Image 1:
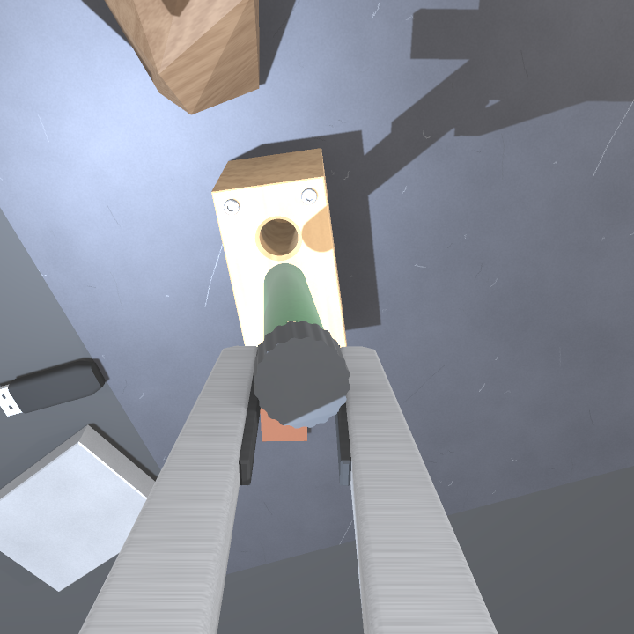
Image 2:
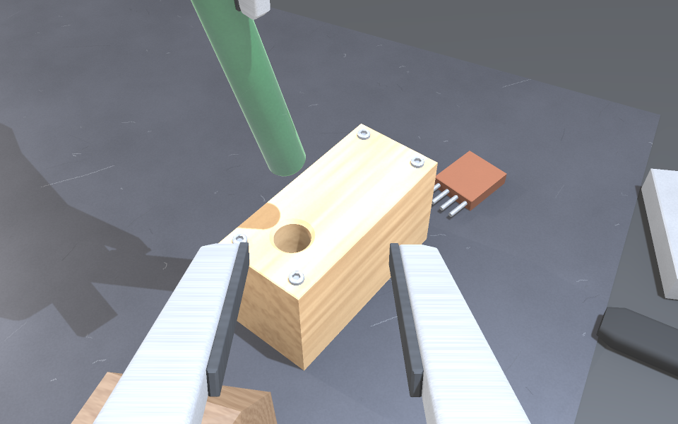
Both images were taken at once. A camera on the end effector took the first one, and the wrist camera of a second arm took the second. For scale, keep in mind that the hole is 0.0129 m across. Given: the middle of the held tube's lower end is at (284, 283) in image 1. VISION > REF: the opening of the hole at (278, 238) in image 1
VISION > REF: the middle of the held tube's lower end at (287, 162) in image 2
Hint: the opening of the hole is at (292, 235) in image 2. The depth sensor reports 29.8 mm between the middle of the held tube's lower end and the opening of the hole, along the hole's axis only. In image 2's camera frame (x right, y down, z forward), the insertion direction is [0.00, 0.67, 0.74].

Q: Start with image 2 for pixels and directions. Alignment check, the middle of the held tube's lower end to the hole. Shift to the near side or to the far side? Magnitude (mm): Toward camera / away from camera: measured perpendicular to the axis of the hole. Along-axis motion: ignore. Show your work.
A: Image 2: tip at (287, 162), hole at (292, 235)
Image 1: tip at (284, 283), hole at (278, 238)
Let g be the gap along the axis, d the offset away from image 2's camera, and s the offset to the right in image 2
s ≈ 0.5 mm
In image 2 it looks 22.6 mm out along the axis: 0.65 g + 0.76 d = 22.6
In image 1 it looks 3.5 mm across the axis (right is positive): 0.88 d - 0.47 s = 3.5
Solving: g = 29.8 mm, d = 4.2 mm
Answer: 4.2 mm to the near side
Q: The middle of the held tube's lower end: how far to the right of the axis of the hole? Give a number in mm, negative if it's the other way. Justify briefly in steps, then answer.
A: Tip at (287, 162), hole at (292, 235)
Gap along the axis ≈ 29.8 mm
Pushed straight in, it lands at (292, 226)
Its miss has a component of 1.5 px right
Scale that way ≈ 2.95 px/mm
Offset = 1.5 / 2.95 = 0.5 mm
Answer: 0.5
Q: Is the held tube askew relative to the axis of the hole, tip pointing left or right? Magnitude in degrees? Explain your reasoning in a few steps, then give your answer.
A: Tip at (287, 162)
50 mm back along its center line: (233, 34)
If it were straight, that would be at (276, 18)
The difference has a component of 43.7 px left
At about 3.99 px/mm, that's 43.7 / 3.99 = 11.0 mm
Its rear end leans asin(11.0 / 50) = 13° that way, so its tip points right
Answer: 13 deg right
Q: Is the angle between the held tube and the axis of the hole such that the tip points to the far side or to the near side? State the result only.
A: far side
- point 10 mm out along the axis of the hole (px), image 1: (277, 249)
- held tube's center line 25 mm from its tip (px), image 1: (288, 302)
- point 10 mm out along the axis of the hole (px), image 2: (290, 215)
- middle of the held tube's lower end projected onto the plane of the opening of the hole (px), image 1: (288, 247)
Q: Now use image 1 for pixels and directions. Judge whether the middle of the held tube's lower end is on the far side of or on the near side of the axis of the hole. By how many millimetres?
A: 2.5 mm to the far side
